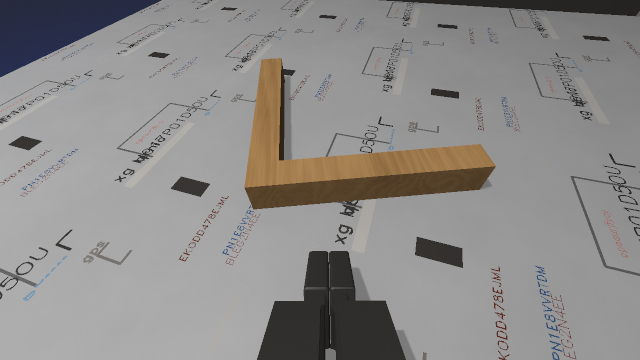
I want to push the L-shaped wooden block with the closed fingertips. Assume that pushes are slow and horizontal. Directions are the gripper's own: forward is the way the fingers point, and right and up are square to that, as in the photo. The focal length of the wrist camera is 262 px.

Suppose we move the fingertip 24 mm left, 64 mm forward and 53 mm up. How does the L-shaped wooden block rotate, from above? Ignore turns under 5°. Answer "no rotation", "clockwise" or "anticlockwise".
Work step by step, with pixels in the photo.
The push goes from (329, 275) to (289, 150).
In the photo, it goes mostly up.
The center of mass is at (314, 140).
The push's line passes left of the center of mass.
Pushing up, left of the center of mass, turns it clockwise.
Answer: clockwise
